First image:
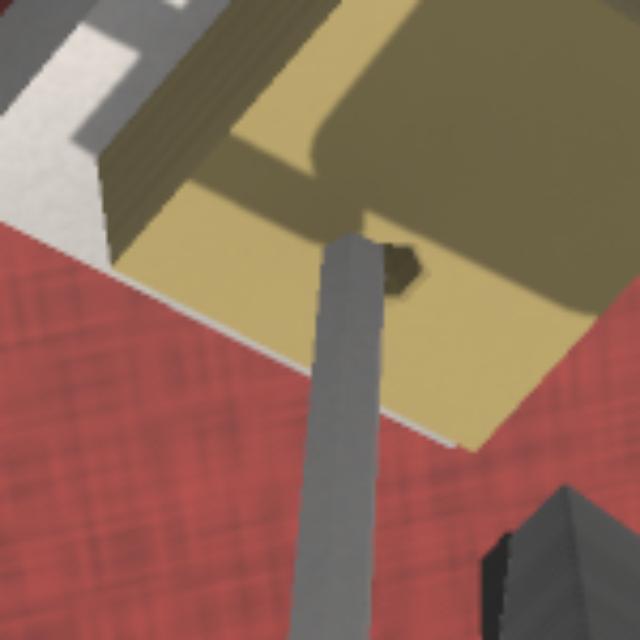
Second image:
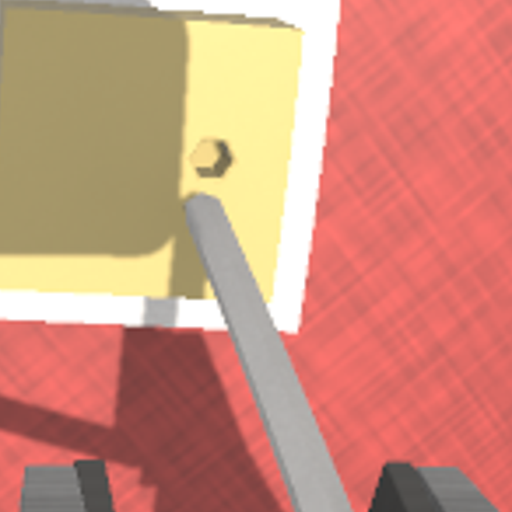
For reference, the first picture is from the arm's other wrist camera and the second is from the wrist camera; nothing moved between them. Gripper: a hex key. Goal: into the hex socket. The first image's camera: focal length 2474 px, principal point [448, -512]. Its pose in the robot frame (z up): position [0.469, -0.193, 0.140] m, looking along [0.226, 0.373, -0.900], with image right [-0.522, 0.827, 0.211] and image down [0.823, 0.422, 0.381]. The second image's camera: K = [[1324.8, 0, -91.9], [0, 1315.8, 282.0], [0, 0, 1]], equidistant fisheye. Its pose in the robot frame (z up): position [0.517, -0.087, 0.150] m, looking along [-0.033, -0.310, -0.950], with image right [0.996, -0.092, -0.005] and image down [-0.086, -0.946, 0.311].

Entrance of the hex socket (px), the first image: [388, 273]
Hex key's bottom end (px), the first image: [354, 259]
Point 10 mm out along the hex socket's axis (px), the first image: [421, 389]
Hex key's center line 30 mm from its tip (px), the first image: [331, 613]
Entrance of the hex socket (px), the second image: [212, 160]
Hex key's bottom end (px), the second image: [201, 208]
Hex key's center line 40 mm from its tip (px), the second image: [305, 464]
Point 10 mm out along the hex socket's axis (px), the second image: [235, 183]
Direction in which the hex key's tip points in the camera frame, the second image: [-0.02, -0.54, 0.84]
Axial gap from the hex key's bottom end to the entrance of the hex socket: 2.8 mm
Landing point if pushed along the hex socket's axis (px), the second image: [196, 201]
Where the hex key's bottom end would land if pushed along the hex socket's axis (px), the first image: [345, 229]
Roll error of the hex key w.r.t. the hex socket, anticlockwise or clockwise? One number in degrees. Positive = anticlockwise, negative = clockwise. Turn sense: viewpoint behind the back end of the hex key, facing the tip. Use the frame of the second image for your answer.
-17
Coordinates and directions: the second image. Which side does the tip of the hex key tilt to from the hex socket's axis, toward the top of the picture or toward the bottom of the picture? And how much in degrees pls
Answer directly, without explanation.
Up, 14°
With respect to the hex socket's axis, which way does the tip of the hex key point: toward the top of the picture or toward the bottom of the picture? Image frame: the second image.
Up
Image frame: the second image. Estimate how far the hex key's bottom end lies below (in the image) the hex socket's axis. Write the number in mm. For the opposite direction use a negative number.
4.4
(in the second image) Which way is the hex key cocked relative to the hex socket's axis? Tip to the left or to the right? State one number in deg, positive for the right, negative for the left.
-1
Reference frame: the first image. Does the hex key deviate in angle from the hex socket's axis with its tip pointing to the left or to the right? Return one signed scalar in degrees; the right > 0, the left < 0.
10
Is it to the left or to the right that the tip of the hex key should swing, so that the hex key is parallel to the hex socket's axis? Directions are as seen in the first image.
Left
